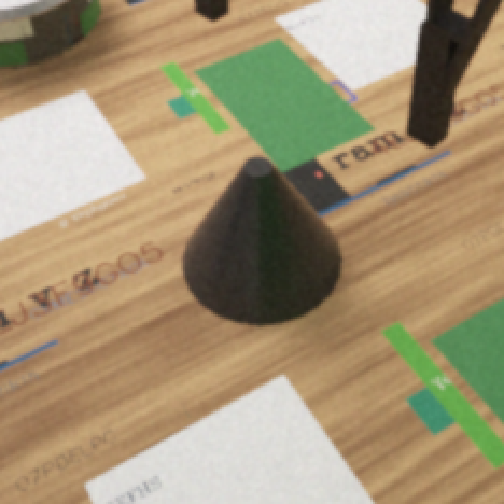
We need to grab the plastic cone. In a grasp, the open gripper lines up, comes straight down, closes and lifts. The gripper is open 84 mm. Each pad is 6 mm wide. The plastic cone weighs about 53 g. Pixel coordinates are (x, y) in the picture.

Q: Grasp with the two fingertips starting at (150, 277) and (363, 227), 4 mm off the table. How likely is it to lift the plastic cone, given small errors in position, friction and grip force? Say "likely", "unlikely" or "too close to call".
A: too close to call
